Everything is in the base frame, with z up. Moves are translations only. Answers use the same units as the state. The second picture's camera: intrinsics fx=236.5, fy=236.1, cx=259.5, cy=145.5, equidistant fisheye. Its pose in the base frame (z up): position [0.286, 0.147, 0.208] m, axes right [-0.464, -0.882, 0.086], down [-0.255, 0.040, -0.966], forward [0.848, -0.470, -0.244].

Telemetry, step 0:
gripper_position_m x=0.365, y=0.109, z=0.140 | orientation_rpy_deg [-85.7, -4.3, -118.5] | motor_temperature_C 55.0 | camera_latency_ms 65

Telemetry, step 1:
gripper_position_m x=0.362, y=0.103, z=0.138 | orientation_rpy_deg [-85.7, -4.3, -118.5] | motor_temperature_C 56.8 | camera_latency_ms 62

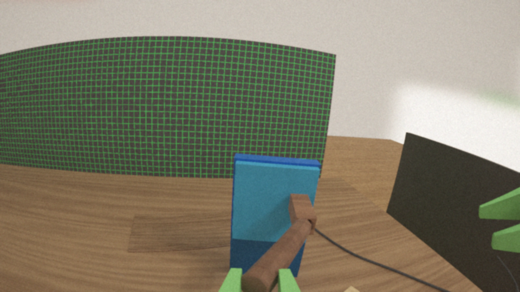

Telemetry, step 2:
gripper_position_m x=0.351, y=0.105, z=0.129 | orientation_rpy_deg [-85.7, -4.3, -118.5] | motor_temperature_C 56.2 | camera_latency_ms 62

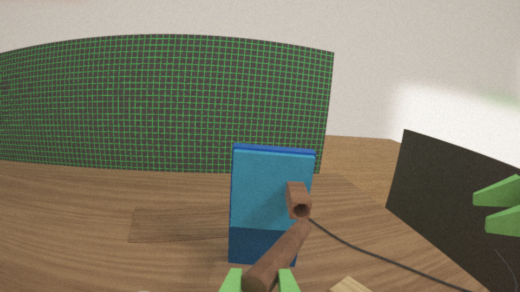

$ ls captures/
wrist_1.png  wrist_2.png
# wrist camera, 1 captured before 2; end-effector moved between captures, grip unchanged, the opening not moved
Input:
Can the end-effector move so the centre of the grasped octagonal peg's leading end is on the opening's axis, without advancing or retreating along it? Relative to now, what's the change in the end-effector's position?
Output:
x=-0.001, y=-0.002, z=0.000
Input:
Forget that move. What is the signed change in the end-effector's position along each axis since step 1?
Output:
x=-0.011, y=0.002, z=-0.009
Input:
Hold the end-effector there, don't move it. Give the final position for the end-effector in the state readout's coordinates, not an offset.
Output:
x=0.351, y=0.105, z=0.129
